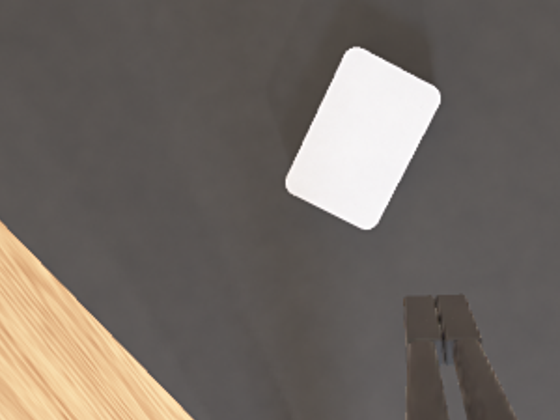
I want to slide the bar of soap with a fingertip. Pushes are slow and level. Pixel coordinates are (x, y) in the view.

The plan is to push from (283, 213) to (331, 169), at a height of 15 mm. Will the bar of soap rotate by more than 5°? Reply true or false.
false
